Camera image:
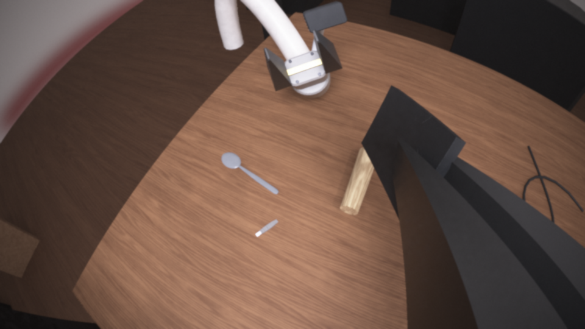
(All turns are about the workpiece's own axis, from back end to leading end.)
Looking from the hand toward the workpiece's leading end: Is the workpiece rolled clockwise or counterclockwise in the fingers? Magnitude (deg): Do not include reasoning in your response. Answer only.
Clockwise, 21 degrees

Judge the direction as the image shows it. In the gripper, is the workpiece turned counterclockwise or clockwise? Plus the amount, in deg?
Clockwise, 21 degrees
